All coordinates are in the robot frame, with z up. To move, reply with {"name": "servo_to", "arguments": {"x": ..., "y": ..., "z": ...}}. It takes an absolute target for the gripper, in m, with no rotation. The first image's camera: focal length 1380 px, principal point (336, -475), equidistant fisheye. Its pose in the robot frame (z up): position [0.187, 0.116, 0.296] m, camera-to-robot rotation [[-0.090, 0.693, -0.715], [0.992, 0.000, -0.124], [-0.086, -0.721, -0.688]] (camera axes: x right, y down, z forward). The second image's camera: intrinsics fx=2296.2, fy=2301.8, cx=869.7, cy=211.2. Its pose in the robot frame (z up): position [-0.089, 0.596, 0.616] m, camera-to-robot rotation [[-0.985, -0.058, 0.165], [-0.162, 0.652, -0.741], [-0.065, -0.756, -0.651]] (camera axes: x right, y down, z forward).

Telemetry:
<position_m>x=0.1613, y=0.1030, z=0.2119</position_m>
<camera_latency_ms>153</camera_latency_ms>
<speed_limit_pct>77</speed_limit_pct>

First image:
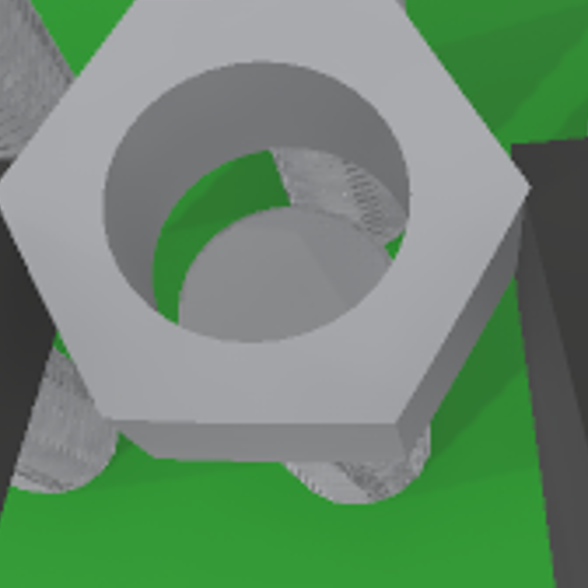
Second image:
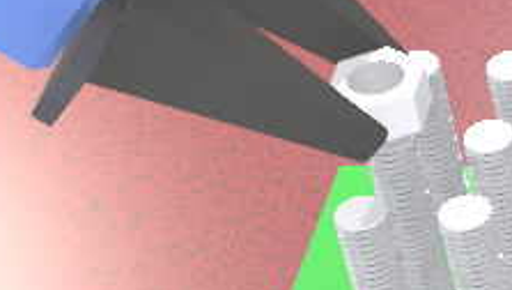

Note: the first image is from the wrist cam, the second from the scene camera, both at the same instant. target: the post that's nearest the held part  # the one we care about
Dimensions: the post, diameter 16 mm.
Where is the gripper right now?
x=0.1613, y=0.1030, z=0.2119

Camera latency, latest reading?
153 ms

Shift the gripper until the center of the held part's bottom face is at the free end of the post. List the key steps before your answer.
Now at x=0.1613, y=0.1030, z=0.2119
Move by x=0.0007, y=-0.0005, z=-0.0083
x: 0.1613 + 0.0007 = 0.1620
y: 0.1030 - 0.0005 = 0.1025
z: 0.2119 - 0.0083 = 0.2036
So: {"name": "servo_to", "arguments": {"x": 0.1620, "y": 0.1025, "z": 0.2036}}
